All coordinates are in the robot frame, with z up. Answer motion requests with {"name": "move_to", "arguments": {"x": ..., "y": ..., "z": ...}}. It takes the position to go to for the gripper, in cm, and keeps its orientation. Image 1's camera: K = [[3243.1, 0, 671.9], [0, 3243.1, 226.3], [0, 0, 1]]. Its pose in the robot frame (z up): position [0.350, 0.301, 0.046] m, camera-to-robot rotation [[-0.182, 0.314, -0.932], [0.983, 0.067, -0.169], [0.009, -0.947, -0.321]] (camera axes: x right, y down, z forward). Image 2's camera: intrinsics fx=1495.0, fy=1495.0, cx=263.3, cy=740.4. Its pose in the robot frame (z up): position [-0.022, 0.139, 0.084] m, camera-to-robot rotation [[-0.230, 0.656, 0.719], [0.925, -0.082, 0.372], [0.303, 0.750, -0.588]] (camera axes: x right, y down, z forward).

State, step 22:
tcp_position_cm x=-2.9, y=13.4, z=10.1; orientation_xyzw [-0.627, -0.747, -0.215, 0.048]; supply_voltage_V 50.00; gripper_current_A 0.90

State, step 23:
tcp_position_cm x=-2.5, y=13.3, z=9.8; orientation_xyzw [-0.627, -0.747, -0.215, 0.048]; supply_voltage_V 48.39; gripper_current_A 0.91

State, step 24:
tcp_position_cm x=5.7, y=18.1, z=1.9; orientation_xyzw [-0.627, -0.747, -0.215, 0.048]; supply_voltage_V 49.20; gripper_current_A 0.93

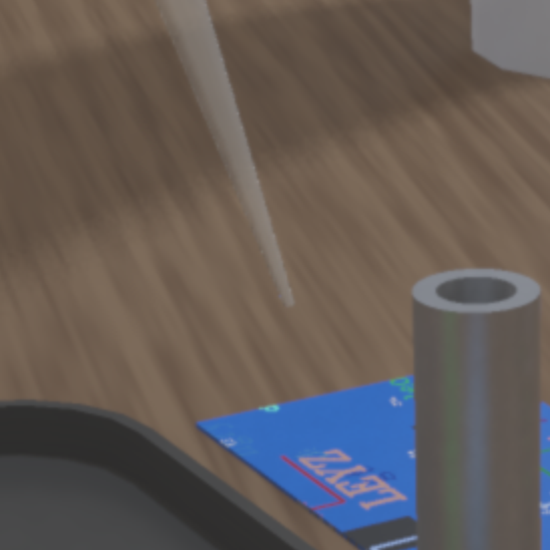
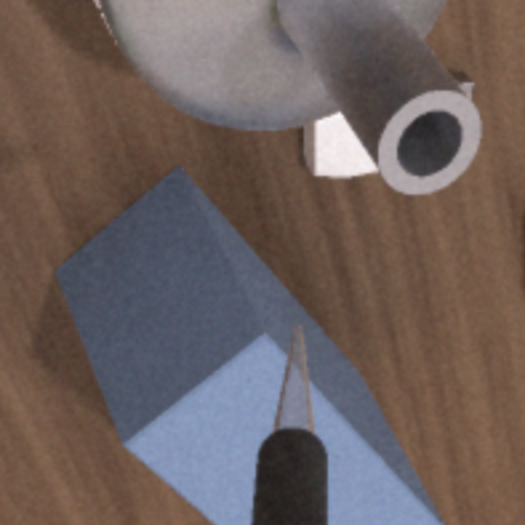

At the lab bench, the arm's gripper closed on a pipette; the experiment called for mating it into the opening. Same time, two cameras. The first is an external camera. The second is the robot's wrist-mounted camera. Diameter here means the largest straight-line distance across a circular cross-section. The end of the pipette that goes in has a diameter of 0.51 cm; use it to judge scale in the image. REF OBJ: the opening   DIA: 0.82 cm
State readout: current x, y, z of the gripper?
x=5.7, y=18.1, z=1.9

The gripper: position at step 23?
x=-2.5, y=13.3, z=9.8

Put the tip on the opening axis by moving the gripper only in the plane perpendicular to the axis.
{"name": "move_to", "arguments": {"x": 3.5, "y": 19.4, "z": 1.9}}
